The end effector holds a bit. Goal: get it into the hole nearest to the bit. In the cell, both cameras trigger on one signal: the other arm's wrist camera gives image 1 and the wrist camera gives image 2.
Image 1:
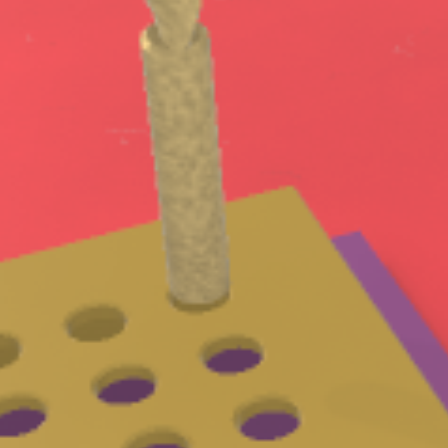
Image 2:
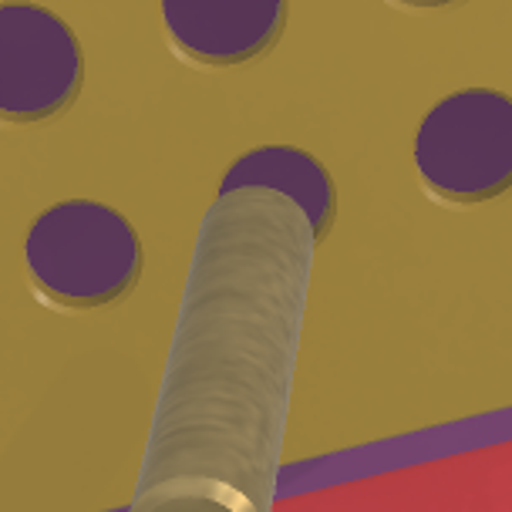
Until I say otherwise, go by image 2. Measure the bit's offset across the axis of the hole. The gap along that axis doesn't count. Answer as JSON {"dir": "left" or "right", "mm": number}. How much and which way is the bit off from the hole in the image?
{"dir": "left", "mm": 1}
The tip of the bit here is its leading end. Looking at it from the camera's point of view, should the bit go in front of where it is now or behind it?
behind
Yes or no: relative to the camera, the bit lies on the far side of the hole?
No
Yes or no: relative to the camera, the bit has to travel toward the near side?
No
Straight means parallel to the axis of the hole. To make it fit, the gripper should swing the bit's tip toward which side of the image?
Left
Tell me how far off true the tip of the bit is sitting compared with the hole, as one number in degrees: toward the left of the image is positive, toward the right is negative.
-8°
